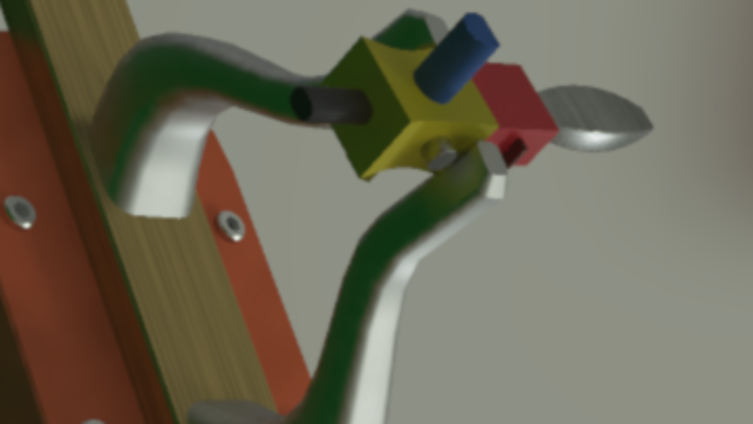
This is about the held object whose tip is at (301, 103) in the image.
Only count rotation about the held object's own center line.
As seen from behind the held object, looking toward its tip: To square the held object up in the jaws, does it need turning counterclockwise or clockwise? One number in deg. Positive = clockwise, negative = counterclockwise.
-8
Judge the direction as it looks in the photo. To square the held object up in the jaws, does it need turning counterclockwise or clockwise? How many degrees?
8° clockwise
